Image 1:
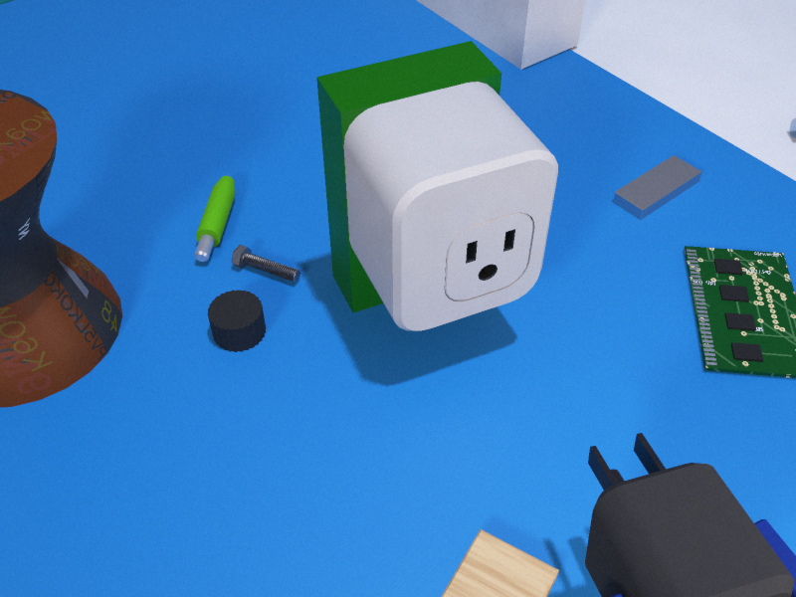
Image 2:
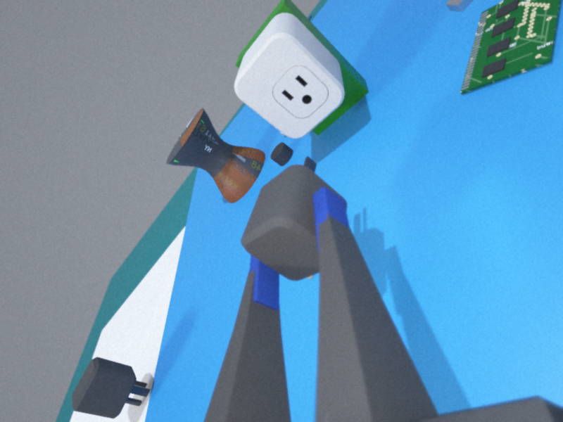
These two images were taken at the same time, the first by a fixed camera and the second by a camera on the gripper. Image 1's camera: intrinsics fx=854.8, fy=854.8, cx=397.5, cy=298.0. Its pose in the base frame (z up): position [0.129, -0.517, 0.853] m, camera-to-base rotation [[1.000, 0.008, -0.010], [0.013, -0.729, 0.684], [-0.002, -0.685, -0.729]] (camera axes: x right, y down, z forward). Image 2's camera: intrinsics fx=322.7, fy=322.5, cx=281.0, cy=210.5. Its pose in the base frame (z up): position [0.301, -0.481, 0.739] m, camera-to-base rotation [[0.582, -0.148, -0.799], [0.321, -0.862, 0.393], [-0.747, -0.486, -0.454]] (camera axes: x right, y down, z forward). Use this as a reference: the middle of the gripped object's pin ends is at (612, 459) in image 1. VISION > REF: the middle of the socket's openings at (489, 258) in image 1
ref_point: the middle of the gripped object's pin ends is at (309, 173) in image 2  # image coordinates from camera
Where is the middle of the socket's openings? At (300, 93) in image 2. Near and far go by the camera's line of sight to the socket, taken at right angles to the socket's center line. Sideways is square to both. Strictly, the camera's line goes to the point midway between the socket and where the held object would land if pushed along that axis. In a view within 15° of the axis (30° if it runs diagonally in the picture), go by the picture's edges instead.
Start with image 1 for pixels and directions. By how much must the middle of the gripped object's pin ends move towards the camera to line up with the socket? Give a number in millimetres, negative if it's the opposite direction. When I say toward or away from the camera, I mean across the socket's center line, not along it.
7.4

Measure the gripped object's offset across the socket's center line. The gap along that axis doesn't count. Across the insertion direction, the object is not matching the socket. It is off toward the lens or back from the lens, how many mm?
Back from the lens, 7.4 mm.

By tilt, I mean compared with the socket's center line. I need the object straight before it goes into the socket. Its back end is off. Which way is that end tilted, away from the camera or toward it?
Toward the camera.

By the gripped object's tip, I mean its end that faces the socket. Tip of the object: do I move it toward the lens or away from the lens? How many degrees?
Toward the lens, 9°

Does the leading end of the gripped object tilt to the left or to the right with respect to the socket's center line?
right

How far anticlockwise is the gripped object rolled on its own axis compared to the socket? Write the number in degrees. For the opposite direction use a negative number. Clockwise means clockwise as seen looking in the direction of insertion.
1
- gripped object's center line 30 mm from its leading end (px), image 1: (671, 557)
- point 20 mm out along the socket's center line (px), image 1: (521, 303)
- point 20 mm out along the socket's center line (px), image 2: (299, 109)
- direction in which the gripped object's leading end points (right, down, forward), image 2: [0.23, -0.72, 0.66]
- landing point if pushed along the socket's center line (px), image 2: (309, 103)
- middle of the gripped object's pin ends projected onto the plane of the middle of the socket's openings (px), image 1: (485, 279)
